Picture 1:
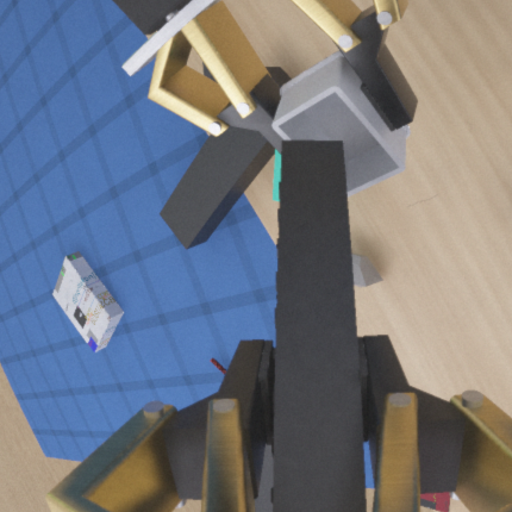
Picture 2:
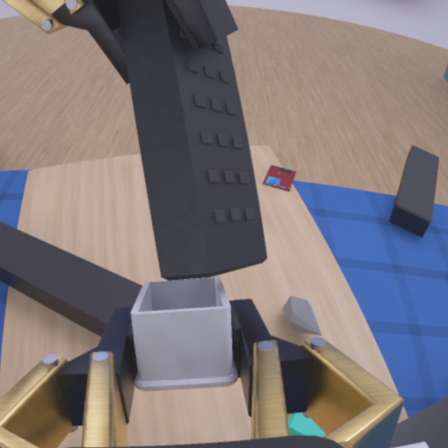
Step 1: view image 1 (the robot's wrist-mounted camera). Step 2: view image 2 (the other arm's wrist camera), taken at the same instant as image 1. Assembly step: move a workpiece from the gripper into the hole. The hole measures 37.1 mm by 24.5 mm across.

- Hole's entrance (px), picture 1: [339, 146]
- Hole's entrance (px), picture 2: [181, 292]
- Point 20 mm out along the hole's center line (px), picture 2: [176, 232]
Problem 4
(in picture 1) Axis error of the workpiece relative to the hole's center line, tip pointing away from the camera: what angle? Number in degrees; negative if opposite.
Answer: -1
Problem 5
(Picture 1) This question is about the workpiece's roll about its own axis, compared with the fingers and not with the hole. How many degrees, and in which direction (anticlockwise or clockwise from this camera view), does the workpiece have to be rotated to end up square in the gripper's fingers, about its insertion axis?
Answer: 4°, anticlockwise
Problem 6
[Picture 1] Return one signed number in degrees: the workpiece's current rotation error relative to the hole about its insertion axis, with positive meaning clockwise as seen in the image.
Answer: 41
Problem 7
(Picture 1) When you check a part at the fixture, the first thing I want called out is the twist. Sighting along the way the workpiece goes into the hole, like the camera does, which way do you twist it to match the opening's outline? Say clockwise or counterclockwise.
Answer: counterclockwise
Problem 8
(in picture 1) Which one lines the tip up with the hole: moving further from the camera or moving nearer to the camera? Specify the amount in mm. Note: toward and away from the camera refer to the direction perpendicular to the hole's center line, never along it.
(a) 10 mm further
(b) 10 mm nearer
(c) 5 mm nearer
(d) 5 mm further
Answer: b
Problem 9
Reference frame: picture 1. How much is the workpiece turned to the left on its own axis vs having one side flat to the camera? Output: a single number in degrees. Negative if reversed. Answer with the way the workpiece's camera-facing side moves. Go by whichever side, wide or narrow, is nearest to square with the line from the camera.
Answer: -2
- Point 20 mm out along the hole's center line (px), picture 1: [333, 183]
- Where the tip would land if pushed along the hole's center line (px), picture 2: [218, 289]
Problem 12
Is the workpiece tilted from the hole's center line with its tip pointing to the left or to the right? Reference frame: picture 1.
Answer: Left
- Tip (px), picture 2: [217, 271]
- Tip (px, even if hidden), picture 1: [311, 173]
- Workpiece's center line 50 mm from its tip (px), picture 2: [193, 123]
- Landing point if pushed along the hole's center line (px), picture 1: [313, 162]
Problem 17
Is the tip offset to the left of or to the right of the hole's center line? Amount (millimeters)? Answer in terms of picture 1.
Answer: Left, 8 mm
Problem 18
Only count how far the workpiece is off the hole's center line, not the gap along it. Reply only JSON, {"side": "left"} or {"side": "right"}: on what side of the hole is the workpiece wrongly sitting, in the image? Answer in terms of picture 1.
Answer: {"side": "left"}
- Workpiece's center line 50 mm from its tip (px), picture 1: [313, 289]
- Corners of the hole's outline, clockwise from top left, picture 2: [149, 282], [214, 277], [223, 306], [137, 312]
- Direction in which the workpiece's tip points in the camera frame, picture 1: [-0.01, -0.88, 0.48]
